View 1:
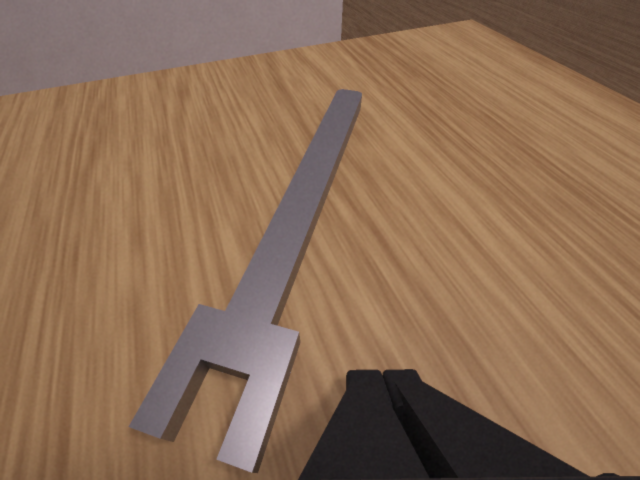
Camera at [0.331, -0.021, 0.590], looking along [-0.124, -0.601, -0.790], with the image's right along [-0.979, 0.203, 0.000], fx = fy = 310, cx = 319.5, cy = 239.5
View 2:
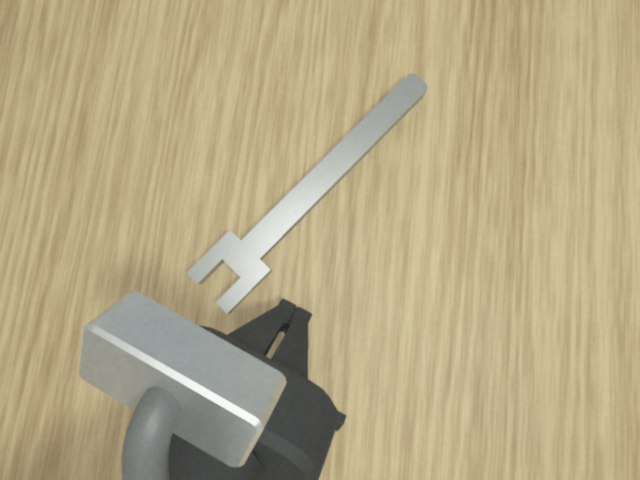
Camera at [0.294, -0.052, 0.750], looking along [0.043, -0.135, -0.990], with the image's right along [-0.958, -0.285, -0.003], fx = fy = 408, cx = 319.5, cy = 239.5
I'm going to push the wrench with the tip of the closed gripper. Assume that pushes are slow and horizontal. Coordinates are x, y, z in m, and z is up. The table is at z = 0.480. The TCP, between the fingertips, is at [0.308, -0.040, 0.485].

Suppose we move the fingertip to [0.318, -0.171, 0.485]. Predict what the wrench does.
It slides, and turns counterclockwise by about 10° (seen from above).
